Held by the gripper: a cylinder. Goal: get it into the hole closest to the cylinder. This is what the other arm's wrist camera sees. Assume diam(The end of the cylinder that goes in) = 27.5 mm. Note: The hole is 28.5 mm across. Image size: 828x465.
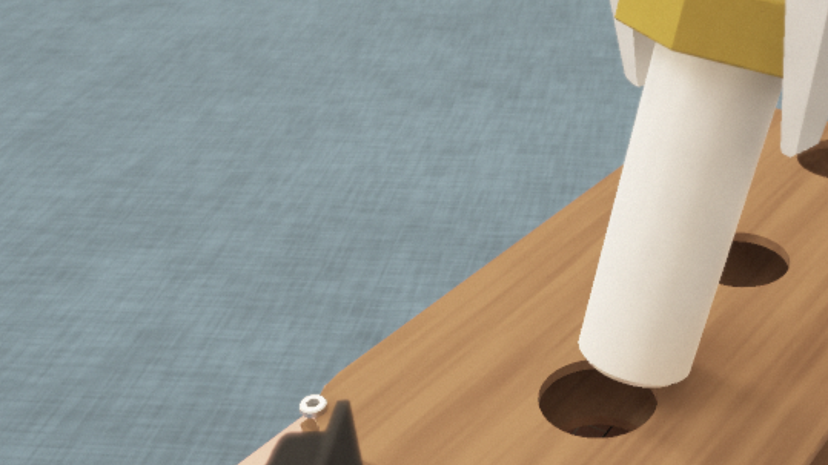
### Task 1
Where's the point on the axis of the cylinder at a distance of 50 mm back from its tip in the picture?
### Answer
(690, 163)
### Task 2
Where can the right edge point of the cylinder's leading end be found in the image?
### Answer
(679, 371)
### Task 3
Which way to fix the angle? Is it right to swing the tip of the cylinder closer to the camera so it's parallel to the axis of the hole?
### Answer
no
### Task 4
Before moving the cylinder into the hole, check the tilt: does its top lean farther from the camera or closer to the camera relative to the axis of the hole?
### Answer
farther
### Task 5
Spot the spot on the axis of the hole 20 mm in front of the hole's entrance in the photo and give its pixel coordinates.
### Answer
(597, 330)
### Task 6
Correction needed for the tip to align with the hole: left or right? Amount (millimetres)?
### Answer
left, 8.2 mm
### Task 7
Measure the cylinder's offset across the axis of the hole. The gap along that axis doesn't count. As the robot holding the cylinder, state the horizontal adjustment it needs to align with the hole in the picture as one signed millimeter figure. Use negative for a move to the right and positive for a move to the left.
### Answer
+8.2 mm
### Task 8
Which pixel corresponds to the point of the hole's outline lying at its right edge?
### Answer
(657, 397)
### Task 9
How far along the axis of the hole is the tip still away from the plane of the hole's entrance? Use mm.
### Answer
5.1 mm
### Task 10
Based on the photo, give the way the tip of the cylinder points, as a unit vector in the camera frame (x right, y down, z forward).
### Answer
[-0.22, 0.86, 0.46]
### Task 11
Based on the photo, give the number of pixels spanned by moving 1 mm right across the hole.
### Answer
4.2
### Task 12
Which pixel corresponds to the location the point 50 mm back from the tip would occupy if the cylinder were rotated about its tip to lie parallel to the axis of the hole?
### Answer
(636, 174)
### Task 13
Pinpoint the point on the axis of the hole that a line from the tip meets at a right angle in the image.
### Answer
(597, 380)
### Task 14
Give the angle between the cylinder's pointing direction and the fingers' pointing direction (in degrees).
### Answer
18.2°
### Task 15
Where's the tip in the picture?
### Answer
(632, 361)
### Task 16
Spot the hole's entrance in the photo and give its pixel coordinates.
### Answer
(597, 396)
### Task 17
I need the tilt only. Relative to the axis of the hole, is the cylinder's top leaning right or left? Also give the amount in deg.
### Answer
right, 13.6°
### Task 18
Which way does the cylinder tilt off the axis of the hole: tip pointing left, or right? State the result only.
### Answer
left
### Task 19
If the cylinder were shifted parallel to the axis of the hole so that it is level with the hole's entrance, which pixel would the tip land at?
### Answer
(632, 377)
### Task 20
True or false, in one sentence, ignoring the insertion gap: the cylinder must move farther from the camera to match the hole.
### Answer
False, it must not move farther from the camera.
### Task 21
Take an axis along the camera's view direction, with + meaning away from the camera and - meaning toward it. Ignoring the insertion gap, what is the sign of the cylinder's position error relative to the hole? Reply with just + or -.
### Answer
+
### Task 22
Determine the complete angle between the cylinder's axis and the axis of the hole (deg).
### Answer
17.4°
